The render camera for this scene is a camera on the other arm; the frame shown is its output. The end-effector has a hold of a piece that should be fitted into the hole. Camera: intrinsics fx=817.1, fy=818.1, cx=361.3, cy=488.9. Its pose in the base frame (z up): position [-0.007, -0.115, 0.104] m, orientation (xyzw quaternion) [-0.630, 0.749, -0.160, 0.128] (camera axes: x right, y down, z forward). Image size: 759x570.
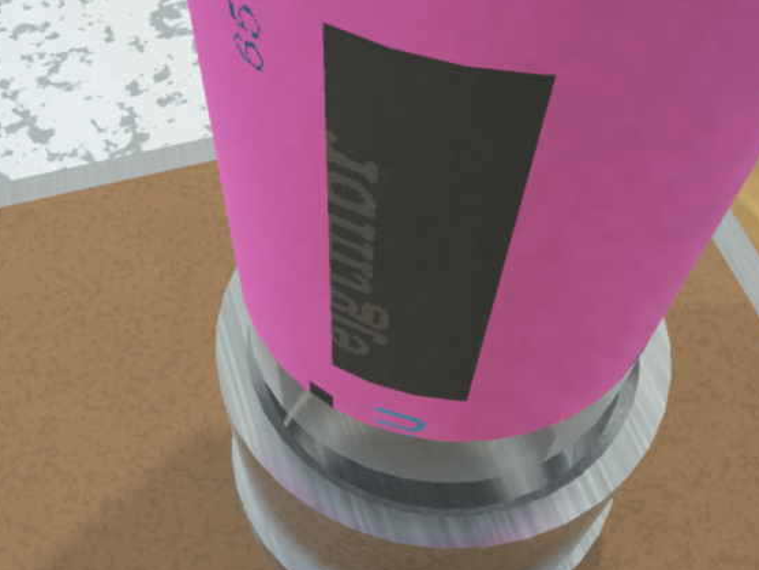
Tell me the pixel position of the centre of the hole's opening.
(442, 334)
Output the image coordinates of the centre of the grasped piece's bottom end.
(438, 316)
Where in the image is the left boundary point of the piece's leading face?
(269, 289)
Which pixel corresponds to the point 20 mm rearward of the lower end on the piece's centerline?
(456, 215)
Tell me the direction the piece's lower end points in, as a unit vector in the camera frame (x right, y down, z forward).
[-0.02, 0.40, 0.92]
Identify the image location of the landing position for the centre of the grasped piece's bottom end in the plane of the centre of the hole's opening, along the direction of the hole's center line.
(435, 339)
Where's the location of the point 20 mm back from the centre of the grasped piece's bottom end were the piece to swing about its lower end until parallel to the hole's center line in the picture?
(455, 214)
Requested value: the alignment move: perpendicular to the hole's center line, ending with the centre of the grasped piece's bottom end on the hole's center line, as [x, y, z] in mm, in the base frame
[0.7, -1.3, 0.0]
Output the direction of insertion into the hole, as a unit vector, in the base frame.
[0.00, 0.00, -1.00]
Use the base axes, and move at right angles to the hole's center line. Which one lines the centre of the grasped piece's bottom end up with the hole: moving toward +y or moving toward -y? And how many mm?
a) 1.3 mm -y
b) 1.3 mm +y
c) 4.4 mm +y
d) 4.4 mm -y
a
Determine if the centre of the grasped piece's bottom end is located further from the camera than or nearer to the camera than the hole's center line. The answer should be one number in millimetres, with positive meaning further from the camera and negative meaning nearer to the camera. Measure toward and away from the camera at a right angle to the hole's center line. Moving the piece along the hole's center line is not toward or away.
-1.1
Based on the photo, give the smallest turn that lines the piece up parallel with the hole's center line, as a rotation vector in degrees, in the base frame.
[0, 0, 0]
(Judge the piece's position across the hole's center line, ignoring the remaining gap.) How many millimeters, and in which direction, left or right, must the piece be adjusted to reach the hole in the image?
1.0 mm, right
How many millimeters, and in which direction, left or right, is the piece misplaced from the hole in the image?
1.0 mm, left
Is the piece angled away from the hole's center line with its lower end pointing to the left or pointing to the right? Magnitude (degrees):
0 deg
